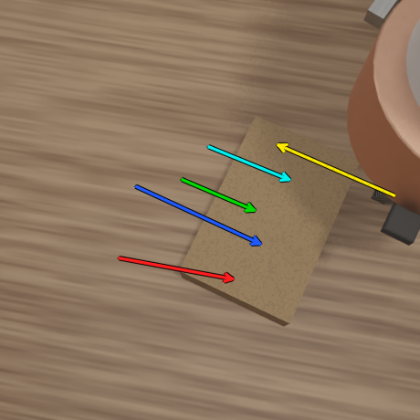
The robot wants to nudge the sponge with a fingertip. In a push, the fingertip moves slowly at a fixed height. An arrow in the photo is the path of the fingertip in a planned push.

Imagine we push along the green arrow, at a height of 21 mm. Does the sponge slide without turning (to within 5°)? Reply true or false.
true
